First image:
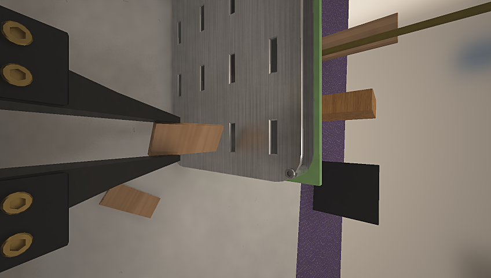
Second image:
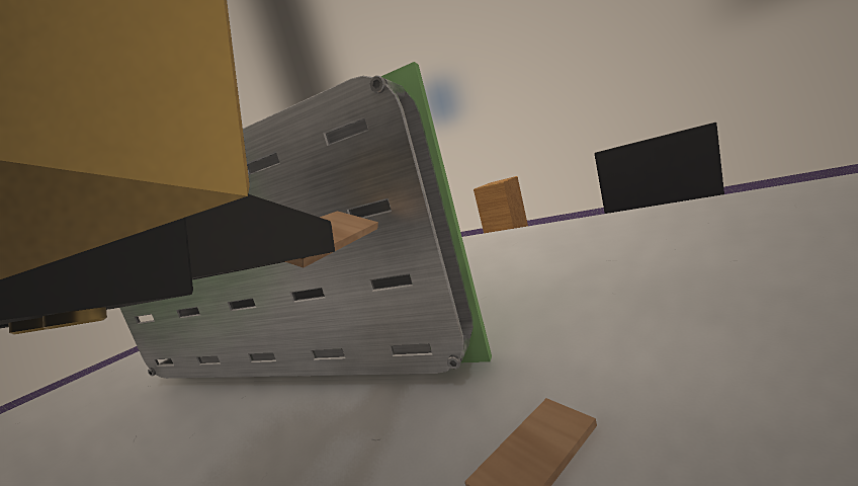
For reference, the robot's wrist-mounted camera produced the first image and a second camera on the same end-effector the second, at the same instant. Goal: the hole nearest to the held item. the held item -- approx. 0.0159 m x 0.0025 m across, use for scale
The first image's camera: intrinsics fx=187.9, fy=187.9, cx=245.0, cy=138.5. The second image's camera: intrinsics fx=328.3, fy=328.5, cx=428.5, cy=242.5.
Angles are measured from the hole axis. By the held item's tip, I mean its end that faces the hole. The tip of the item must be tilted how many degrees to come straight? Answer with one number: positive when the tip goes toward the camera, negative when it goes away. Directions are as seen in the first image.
-2°
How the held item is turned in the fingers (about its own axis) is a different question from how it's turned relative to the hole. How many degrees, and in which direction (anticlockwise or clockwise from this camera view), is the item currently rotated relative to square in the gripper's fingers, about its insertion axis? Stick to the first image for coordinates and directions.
26°, clockwise
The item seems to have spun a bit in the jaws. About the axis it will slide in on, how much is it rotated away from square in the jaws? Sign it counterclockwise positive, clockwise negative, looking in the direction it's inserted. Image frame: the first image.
-26°
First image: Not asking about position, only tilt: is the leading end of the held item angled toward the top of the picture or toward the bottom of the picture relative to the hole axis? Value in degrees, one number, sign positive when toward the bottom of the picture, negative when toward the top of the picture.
-1
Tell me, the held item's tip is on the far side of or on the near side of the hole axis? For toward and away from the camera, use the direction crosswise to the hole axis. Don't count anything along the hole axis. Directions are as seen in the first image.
Far side
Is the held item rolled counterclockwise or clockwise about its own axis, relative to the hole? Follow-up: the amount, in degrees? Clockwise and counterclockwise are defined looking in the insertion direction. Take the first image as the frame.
26° clockwise
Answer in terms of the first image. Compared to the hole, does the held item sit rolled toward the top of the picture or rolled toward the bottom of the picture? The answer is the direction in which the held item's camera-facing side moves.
Down
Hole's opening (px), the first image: (232, 137)
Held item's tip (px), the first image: (218, 138)
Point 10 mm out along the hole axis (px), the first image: (220, 137)
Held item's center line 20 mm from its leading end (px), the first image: (188, 138)
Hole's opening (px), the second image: (368, 210)
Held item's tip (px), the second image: (357, 219)
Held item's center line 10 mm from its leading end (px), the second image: (340, 226)
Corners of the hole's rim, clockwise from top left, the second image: (348, 210), (387, 199), (390, 210), (351, 220)
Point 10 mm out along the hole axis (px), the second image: (353, 215)
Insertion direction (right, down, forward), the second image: [0.35, -0.25, 0.90]
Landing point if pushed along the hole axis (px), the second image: (370, 215)
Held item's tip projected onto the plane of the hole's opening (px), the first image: (229, 138)
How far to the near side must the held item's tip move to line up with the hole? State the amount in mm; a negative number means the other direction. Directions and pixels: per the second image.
0
